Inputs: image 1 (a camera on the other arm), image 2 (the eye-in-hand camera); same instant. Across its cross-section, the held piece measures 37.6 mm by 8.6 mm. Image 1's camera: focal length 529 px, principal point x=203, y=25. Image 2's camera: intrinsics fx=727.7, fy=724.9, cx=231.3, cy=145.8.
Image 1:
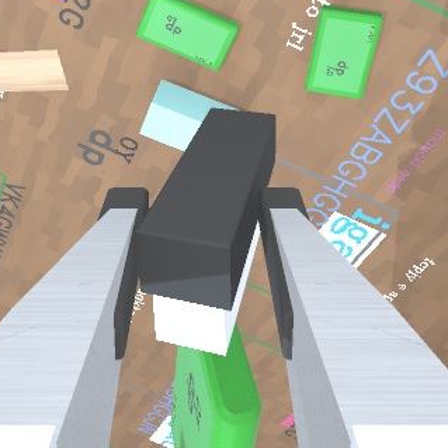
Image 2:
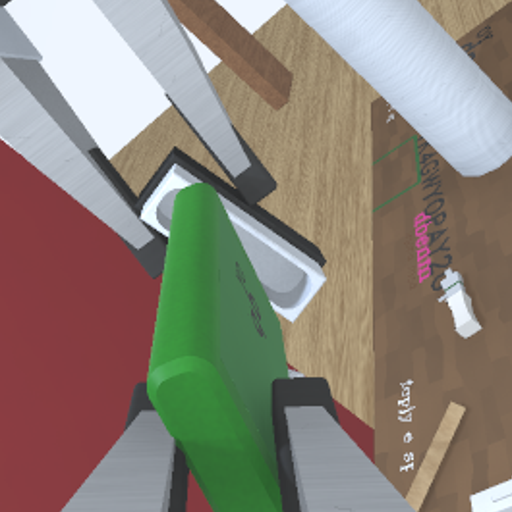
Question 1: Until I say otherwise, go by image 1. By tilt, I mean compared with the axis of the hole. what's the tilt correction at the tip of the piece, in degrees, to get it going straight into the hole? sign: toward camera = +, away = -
-5°
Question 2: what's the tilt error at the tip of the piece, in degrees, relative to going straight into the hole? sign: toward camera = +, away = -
+5°
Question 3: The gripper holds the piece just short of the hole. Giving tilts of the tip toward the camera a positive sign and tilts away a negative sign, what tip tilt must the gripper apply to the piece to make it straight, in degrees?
-5°
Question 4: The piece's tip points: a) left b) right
b
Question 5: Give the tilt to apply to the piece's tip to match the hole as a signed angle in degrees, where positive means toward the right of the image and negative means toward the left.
-6°
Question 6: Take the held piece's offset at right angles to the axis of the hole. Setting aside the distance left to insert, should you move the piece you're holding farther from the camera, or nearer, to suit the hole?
Farther
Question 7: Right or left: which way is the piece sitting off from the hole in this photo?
left
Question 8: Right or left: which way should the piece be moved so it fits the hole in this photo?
right
